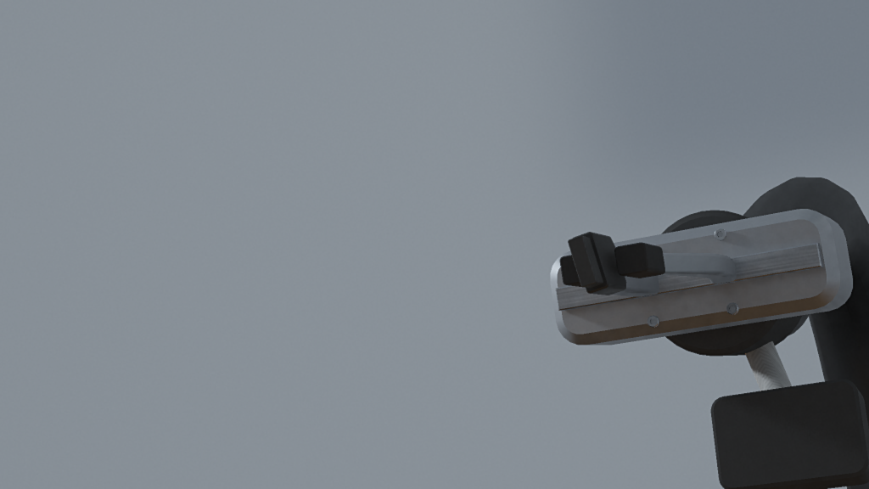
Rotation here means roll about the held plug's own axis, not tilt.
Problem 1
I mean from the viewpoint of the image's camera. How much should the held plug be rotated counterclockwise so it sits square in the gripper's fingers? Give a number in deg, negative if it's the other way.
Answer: -9
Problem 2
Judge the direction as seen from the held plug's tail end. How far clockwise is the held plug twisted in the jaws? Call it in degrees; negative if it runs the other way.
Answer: 9
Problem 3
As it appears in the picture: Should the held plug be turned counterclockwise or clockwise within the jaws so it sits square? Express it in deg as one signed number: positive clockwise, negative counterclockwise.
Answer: 9
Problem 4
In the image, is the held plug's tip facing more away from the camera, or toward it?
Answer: toward
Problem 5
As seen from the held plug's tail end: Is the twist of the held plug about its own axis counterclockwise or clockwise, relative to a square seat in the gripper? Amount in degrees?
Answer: 9° clockwise
